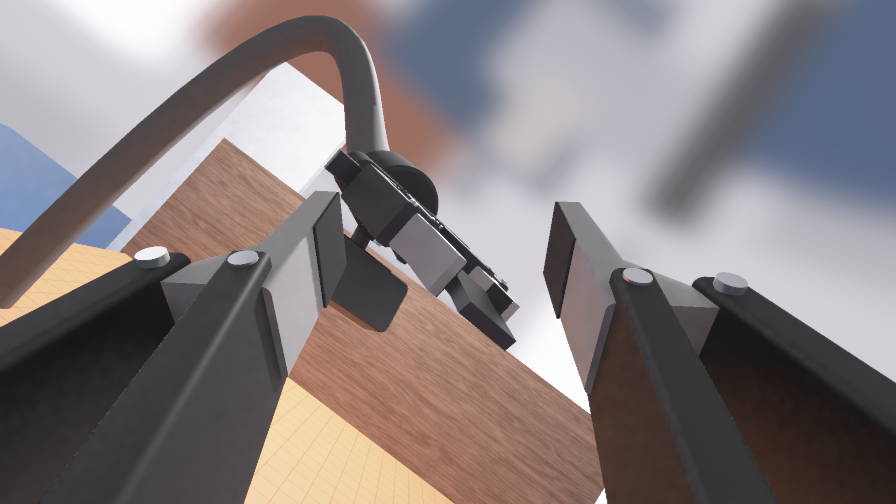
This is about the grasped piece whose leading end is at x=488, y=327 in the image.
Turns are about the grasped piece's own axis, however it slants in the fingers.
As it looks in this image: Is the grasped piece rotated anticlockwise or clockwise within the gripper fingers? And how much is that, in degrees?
2 degrees clockwise
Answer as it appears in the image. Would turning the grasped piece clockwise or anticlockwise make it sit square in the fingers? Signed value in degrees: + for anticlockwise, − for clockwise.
2
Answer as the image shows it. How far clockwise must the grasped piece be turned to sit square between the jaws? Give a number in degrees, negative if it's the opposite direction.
-2
